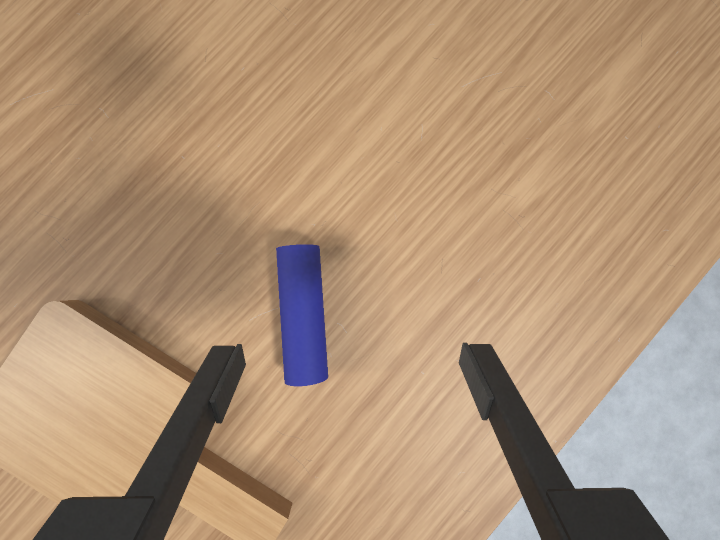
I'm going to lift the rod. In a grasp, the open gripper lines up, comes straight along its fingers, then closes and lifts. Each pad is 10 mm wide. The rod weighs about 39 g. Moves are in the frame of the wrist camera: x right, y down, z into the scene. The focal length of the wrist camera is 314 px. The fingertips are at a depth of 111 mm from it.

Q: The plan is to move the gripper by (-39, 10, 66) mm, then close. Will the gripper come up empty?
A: Yes
